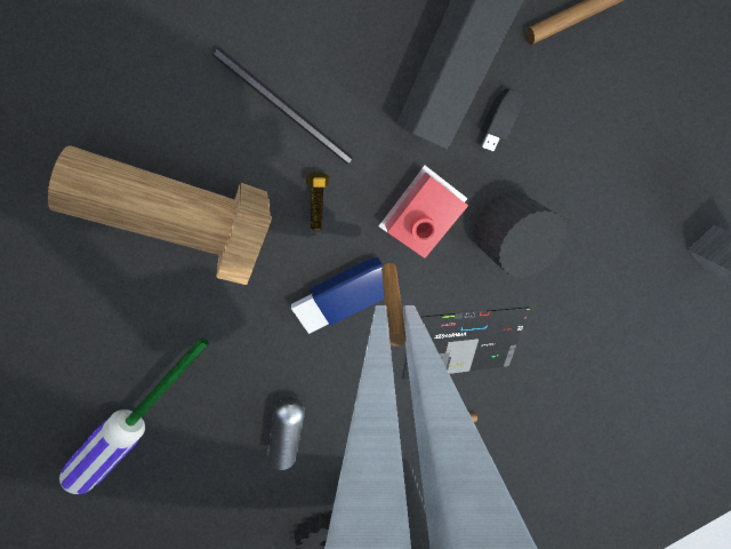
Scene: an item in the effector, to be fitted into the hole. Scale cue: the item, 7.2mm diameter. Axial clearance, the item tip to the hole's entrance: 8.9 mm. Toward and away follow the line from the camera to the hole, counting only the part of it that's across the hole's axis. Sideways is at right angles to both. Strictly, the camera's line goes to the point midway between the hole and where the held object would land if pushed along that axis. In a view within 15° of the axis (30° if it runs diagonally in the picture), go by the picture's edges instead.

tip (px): [388, 269]
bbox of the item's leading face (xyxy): [381, 263, 396, 274]
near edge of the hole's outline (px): [421, 223]
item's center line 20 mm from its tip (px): [392, 296]
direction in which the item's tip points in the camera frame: [-0.02, -0.61, 0.79]
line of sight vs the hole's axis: 21.4°
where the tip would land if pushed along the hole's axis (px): [386, 262]
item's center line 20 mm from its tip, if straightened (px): [394, 286]
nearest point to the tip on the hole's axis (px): [428, 236]
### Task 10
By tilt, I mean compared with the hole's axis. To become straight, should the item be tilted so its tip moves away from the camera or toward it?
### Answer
It should be tilted so its tip moves away from the camera.
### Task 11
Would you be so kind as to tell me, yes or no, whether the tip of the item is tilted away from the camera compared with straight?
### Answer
No
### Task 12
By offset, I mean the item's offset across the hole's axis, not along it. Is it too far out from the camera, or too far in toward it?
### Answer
Too far out from the camera, 6.4 mm.
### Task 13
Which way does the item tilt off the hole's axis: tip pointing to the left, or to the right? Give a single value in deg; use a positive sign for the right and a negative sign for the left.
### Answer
+8.3
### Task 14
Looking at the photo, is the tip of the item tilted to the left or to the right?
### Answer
To the right.
